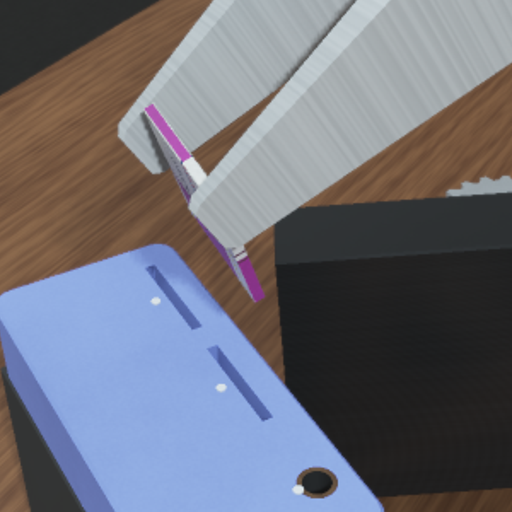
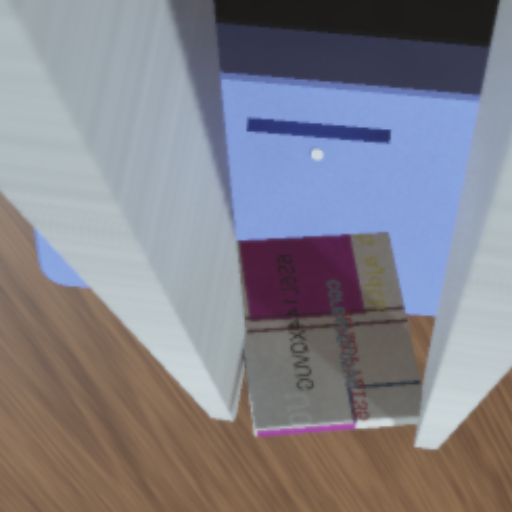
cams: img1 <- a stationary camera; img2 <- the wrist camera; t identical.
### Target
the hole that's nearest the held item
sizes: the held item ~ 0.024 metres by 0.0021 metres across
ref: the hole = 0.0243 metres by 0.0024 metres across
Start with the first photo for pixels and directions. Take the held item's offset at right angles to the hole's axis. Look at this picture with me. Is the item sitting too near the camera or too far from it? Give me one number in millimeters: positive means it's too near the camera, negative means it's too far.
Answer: +0.7 mm
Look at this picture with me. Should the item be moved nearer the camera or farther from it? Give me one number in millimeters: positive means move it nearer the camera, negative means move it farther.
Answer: -0.7 mm
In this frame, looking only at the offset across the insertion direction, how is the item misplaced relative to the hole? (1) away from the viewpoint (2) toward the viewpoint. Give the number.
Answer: 2
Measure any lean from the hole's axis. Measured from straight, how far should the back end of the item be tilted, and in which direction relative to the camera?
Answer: 20.0°, away from the camera
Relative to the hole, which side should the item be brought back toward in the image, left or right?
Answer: Right
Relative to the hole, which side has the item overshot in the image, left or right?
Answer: Left
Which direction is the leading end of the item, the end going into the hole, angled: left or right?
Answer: right
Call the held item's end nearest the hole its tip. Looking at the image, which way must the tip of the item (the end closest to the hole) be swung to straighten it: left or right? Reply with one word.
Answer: left
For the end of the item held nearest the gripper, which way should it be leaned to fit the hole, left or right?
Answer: right
